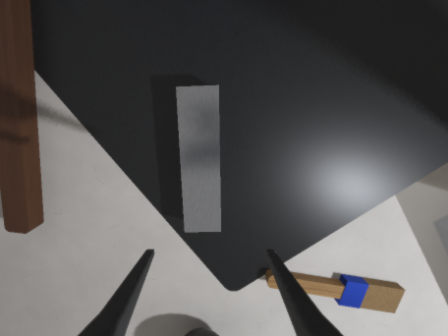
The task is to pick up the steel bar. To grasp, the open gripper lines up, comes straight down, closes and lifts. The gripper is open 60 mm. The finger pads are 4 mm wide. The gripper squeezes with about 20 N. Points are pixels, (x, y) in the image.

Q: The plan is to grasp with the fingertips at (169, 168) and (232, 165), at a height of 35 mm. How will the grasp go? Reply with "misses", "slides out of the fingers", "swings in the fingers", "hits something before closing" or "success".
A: misses
